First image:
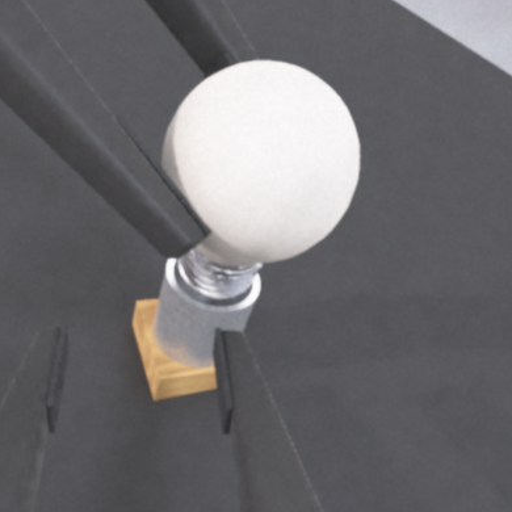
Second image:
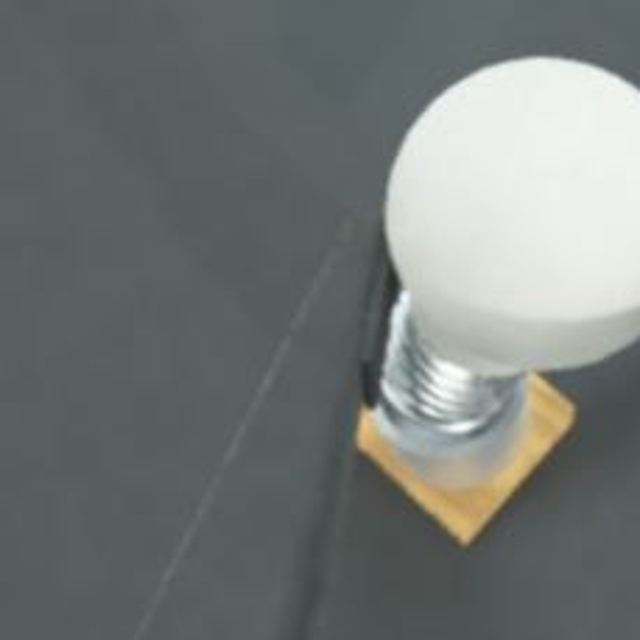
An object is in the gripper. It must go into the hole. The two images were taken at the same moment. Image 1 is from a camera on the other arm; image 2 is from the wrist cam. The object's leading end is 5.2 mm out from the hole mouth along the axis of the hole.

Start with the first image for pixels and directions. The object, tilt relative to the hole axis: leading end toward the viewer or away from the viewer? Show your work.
If it were straight, the object would be seen about 48° from end-on
It's seen about 27° from end-on
Its tail end leans 48 - 27 = 21° toward the viewer, so its leading end points away from the viewer
=> away
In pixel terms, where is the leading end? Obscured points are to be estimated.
(216, 263)
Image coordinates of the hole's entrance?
(213, 275)
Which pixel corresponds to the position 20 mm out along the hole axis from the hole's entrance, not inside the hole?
(228, 229)
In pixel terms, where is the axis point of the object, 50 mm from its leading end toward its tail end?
(253, 176)
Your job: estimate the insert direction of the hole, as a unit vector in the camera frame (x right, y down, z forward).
[-0.17, 0.64, 0.75]
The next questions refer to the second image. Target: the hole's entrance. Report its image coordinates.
(446, 375)
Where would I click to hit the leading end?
(443, 369)
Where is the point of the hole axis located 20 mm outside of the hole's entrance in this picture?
(437, 343)
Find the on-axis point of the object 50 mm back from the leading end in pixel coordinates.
(533, 230)
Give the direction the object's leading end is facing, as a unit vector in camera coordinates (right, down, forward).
[-0.37, 0.53, 0.76]
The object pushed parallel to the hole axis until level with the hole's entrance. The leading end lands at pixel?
(445, 377)
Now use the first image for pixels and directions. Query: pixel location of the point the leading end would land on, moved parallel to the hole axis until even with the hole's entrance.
(213, 275)
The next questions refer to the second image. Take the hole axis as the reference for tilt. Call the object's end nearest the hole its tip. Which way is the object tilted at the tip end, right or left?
Left
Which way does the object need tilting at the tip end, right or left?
Right
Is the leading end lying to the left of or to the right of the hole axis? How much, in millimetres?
left, 0.3 mm
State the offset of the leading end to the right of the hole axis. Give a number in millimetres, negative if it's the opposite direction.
-0.3
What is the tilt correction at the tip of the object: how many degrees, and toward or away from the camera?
3° away from the camera
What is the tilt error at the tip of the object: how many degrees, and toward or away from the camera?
3° toward the camera
